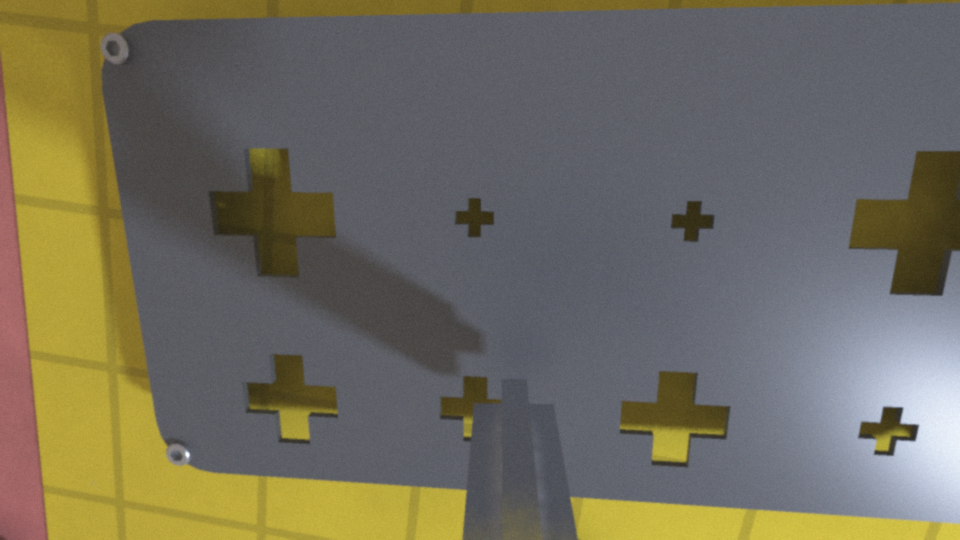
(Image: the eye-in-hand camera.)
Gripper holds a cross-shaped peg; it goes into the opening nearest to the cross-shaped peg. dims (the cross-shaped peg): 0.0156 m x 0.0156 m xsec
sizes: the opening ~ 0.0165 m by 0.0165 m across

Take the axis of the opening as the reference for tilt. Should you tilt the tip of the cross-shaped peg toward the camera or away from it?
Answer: away
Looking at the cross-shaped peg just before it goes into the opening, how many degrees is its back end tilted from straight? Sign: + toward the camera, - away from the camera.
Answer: -2°
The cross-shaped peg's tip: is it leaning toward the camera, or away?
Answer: toward
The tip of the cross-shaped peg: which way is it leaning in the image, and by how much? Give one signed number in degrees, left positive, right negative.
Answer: 5°
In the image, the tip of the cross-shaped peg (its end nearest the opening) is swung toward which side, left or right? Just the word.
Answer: left
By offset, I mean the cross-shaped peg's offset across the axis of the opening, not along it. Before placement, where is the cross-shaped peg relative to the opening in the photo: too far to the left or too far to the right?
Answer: It's too far to the right.
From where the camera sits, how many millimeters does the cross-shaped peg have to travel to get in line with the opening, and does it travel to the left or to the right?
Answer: 8.2 mm, to the left
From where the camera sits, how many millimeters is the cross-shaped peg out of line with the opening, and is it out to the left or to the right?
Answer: 8.2 mm, to the right
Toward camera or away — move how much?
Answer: 9.1 mm away from the camera.
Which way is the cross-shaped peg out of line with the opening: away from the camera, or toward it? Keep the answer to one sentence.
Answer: It is out of line toward the camera.
